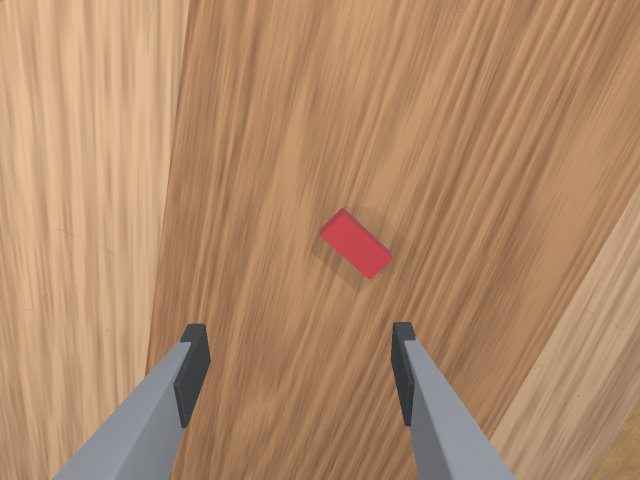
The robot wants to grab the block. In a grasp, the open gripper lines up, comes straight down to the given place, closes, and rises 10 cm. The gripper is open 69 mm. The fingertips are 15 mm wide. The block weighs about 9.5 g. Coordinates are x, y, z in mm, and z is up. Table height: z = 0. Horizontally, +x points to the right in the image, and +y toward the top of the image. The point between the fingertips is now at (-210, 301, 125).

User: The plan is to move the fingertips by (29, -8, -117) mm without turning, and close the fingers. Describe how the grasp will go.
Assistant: It's held firmly, and lifts cleanly.
